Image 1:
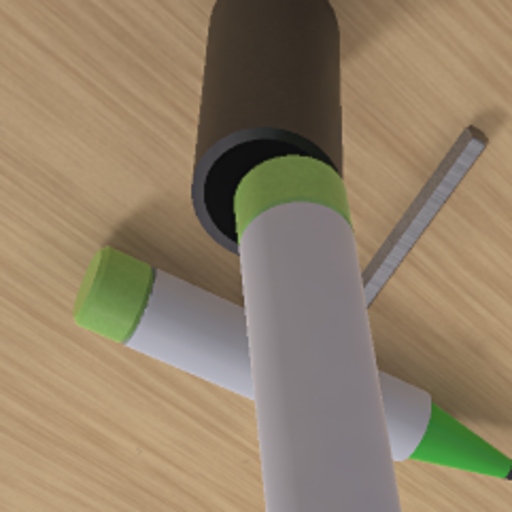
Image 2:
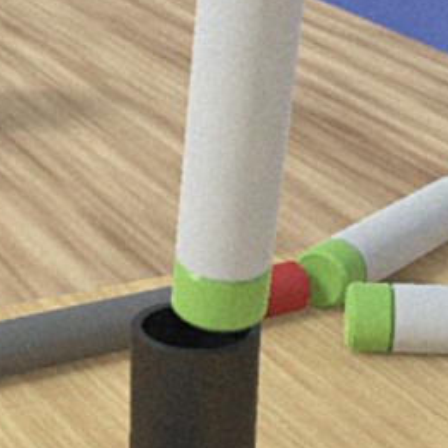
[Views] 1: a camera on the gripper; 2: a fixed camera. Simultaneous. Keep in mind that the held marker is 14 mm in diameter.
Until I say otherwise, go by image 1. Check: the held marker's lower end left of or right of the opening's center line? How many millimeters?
Right, 3 mm

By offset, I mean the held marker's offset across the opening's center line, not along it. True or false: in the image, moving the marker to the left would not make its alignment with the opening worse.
True

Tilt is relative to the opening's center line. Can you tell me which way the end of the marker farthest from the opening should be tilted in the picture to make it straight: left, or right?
Left

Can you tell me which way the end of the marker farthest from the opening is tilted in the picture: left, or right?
Right

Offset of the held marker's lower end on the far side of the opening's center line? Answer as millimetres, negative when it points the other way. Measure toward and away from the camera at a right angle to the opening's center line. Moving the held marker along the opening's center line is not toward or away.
-2

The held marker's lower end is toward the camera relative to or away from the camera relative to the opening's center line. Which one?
Toward

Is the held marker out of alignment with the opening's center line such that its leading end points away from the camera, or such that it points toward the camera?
Toward

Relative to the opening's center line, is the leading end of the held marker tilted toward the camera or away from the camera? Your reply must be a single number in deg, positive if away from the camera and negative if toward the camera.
-7

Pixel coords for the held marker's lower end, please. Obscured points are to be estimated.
(290,197)

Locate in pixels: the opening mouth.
(267,197)

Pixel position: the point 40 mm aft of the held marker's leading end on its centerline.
(324,445)

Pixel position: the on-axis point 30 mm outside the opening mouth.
(261,347)

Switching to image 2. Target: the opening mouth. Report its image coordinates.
(195,326)

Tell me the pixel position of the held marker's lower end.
(218,308)

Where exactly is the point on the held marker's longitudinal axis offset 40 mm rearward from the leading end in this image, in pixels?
(244,58)

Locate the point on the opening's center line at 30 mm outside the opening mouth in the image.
(201,130)

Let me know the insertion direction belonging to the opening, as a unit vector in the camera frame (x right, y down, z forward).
[-0.02, 0.93, 0.36]

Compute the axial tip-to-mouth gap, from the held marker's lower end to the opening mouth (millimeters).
3 mm

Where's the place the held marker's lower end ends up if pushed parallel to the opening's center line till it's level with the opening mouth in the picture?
(218,324)

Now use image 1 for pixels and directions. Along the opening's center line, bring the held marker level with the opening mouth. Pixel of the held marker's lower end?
(290,185)

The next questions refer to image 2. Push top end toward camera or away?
away

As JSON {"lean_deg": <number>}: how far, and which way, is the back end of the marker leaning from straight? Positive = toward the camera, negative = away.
{"lean_deg": 9}

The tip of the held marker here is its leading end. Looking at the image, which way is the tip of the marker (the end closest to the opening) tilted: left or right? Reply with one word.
left

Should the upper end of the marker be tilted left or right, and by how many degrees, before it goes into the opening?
Left, 3 degrees
